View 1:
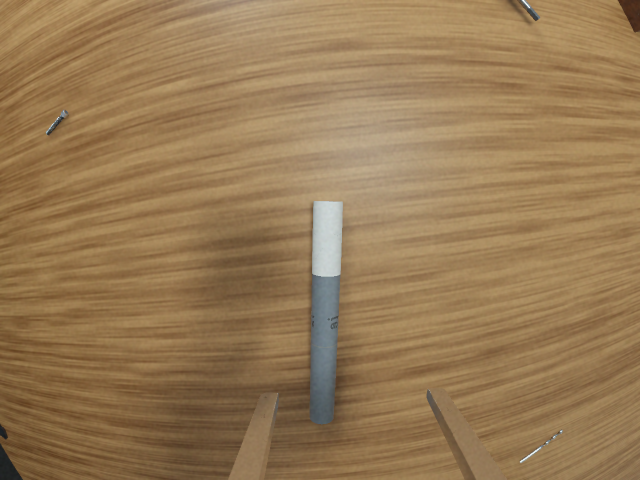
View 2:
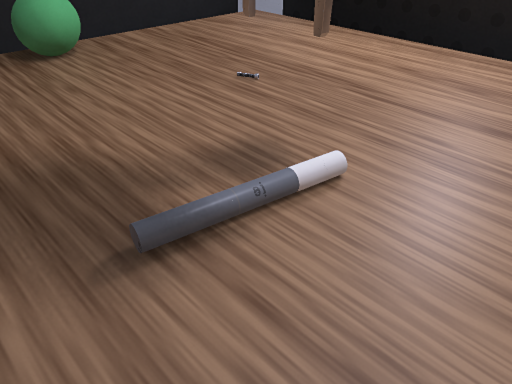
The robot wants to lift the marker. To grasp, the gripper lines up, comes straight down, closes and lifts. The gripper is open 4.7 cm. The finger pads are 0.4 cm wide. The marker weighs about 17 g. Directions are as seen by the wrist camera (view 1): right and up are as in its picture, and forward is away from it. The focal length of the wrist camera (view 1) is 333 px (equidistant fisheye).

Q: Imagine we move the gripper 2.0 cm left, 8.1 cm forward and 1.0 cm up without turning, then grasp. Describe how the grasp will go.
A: The fingers miss it, and close on air.

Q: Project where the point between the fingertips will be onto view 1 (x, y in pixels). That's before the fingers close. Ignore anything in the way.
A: (301, 312)

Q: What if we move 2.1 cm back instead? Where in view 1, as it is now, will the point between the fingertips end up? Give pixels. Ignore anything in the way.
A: (362, 433)
